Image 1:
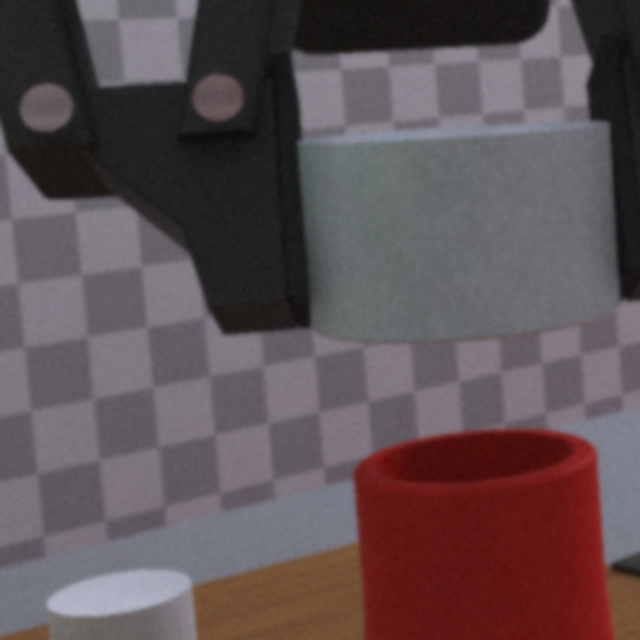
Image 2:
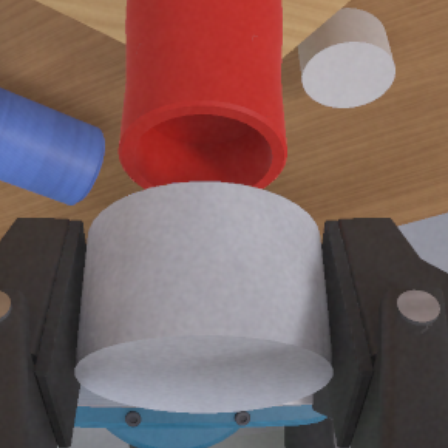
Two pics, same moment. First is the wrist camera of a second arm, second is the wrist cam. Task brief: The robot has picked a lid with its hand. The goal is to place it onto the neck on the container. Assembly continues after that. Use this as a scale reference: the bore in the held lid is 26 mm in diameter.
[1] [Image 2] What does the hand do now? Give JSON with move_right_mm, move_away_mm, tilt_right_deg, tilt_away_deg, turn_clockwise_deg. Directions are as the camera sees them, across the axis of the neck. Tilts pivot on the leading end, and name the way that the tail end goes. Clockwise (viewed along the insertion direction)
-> {"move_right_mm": -0.2, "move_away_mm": 0.0, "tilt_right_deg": 0, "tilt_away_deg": 0, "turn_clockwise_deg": 0}
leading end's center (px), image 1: (467, 316)
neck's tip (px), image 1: (475, 456)
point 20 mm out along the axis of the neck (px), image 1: (460, 255)
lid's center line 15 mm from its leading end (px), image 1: (457, 163)
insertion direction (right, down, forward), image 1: [0.06, 0.99, 0.09]
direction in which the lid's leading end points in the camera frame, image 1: [0.06, 0.99, 0.09]
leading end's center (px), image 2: (203, 246)
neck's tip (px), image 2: (202, 160)
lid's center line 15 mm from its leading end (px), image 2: (203, 356)
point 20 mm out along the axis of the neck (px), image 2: (201, 288)
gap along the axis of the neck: 14.0 mm
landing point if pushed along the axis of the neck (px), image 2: (204, 160)
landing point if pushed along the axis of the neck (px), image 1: (478, 456)
